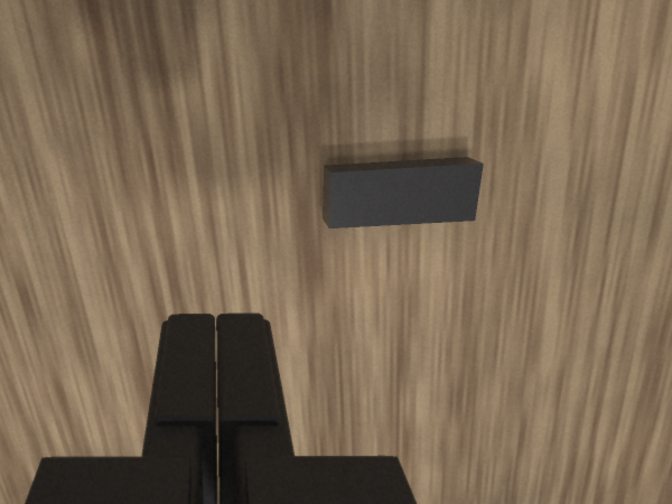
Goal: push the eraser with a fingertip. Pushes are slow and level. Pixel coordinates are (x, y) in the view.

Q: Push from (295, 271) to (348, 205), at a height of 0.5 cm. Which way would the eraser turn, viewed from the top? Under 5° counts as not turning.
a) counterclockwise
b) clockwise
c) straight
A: b
